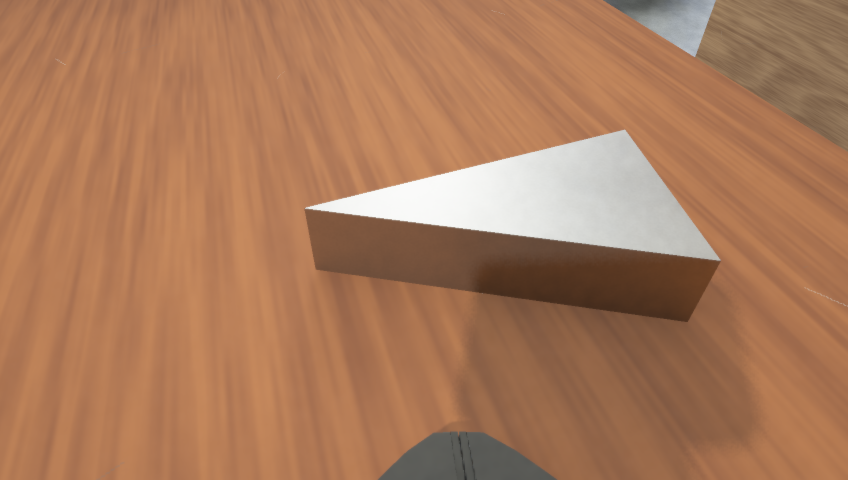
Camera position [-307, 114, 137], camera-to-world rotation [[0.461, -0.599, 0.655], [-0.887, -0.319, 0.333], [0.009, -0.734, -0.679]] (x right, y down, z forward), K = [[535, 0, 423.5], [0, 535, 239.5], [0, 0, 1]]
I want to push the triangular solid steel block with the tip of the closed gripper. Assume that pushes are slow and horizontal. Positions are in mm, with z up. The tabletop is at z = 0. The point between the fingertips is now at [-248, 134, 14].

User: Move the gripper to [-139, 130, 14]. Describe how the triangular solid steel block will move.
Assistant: It slides, and turns counterclockwise by about 30° (seen from above).

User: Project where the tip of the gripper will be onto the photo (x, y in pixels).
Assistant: [589, 198]

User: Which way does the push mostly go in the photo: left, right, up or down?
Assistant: up

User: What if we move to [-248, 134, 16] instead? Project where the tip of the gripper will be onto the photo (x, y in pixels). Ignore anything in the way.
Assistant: [458, 434]
